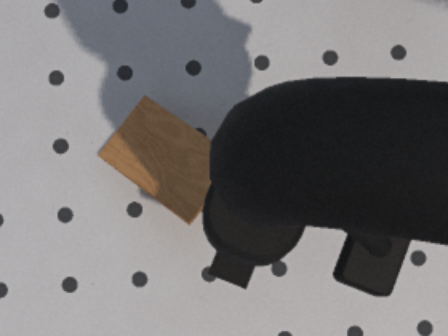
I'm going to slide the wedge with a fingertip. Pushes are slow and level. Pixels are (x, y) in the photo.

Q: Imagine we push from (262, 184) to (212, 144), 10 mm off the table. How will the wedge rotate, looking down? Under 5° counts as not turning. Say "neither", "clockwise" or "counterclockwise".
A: counterclockwise
